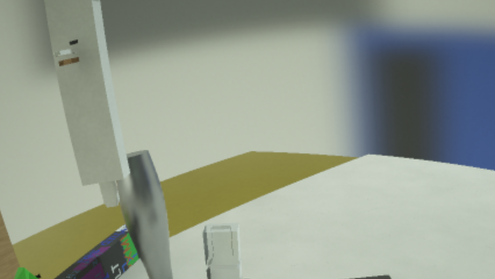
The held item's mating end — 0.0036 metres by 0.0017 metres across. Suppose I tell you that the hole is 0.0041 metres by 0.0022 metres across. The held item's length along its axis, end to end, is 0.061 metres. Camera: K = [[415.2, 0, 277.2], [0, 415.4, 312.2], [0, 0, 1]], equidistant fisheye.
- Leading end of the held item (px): (112, 205)
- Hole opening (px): (221, 227)
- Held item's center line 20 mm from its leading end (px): (92, 118)
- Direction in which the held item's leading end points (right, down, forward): [0.06, 0.79, 0.61]
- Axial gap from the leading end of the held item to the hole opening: 5 mm
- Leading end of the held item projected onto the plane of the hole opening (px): (116, 228)
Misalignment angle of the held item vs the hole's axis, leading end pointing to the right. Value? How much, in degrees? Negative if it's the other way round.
4
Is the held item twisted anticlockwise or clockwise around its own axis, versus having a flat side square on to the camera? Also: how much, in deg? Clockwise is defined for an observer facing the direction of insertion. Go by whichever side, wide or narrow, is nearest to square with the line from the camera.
Unclear from this view: probably between 52° clockwise and 18° clockwise. I'd look again from closer, or from another side.
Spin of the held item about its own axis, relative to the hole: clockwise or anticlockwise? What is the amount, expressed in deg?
Hard to tell from this view: probably between 18° clockwise and 16° anticlockwise. A closer look or another angle would help.
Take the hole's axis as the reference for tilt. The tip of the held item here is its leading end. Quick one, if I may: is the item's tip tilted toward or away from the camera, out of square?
Away
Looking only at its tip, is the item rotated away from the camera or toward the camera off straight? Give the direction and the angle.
Away from the camera, 5°
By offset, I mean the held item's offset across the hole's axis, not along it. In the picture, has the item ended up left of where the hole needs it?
Yes
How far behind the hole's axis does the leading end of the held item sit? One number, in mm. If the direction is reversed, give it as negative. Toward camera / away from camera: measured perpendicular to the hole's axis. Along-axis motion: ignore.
10
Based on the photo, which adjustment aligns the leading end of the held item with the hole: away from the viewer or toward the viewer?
Toward
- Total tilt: 6°
